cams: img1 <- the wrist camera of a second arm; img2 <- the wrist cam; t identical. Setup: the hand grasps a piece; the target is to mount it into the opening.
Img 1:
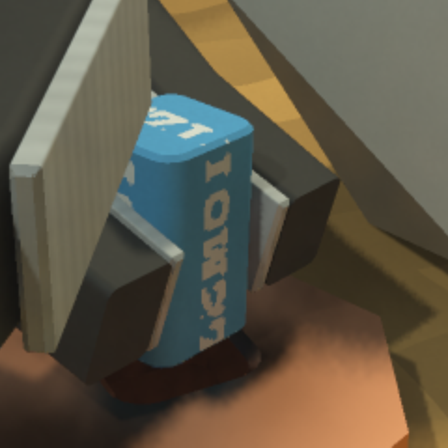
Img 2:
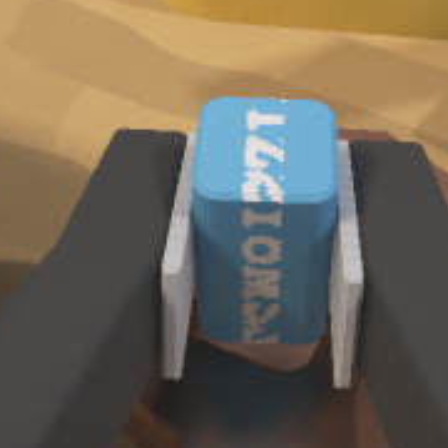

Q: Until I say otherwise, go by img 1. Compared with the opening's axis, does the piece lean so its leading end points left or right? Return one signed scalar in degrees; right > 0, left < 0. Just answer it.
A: 0
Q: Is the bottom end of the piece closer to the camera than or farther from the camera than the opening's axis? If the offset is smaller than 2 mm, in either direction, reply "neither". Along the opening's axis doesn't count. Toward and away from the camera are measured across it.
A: neither
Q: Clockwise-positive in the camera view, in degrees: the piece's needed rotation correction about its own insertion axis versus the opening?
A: 21°
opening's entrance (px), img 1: [167, 347]
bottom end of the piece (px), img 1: [164, 327]
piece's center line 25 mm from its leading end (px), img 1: [170, 129]
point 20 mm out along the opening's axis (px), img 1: [171, 194]
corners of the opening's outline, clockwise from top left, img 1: [76, 330], [201, 296], [259, 364], [129, 403]
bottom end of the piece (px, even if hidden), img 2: [263, 292]
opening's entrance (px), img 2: [265, 296]
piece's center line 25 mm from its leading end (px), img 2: [266, 148]
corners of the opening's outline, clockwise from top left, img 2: [232, 230], [347, 273], [302, 372], [177, 321]
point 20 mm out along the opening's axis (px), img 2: [276, 183]
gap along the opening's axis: 2.0 mm
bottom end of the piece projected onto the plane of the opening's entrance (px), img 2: [262, 302]
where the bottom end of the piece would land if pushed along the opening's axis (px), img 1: [163, 342]
